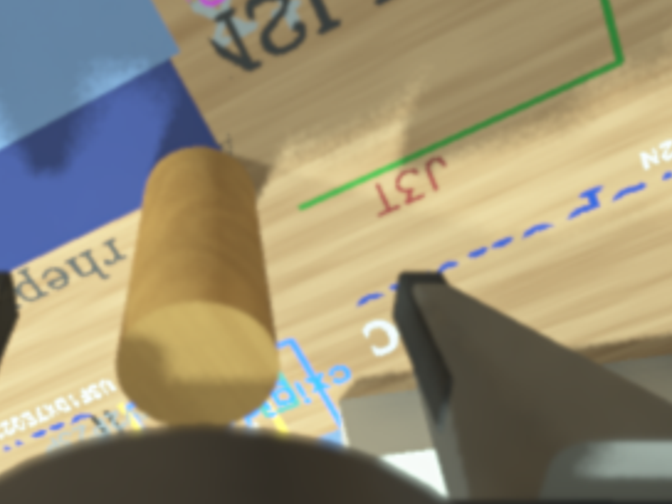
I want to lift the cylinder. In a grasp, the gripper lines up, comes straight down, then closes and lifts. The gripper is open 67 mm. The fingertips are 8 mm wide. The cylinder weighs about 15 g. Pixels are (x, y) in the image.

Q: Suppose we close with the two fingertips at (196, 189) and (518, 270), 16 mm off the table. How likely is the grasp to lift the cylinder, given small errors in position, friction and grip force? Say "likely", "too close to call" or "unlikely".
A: unlikely
